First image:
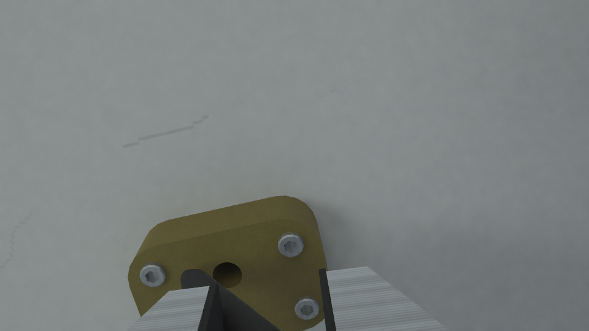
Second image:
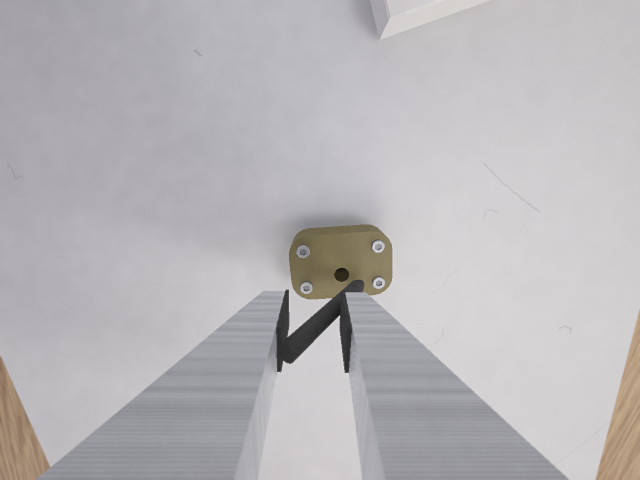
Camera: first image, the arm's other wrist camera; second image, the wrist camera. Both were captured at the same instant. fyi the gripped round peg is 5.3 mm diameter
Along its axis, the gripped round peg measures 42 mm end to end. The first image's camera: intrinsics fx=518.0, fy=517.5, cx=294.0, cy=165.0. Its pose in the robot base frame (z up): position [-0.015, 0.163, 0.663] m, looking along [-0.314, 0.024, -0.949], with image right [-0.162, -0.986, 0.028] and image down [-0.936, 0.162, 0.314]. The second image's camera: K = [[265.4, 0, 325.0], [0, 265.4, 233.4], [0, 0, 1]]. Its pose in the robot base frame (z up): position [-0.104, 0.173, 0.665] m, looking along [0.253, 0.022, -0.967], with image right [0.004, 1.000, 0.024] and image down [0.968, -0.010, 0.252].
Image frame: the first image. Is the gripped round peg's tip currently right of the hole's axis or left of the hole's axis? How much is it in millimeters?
left, 7.1 mm
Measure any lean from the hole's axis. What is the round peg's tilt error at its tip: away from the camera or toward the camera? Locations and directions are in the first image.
The tip is off by 16° away from the camera.
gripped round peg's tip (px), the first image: (188, 277)
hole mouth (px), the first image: (227, 275)
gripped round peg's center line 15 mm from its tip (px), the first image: (223, 307)
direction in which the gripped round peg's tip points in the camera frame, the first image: [-0.56, -0.16, 0.82]
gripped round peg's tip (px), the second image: (360, 283)
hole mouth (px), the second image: (341, 274)
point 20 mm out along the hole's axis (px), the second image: (347, 301)
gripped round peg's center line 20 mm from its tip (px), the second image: (333, 309)
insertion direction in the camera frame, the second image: [-0.02, -0.25, 0.97]
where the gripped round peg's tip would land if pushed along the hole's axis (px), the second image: (359, 280)
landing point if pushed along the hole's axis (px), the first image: (190, 270)
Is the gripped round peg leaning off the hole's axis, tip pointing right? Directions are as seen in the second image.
yes
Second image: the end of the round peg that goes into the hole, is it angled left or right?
right
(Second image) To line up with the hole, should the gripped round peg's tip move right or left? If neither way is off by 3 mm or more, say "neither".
left
